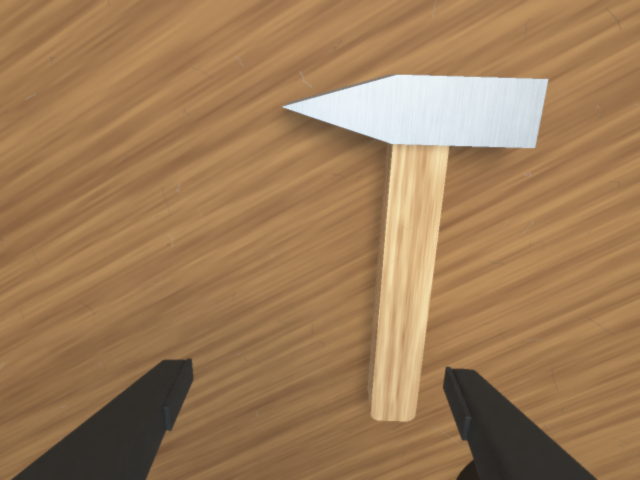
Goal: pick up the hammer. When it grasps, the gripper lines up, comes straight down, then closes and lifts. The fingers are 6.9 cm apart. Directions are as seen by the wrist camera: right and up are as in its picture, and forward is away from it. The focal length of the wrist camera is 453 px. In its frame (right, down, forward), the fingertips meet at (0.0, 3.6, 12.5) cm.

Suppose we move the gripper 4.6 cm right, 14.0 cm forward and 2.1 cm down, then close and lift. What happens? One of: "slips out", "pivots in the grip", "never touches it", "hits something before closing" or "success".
pivots in the grip

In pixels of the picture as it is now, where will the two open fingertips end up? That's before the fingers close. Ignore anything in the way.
(338, 337) and (456, 340)
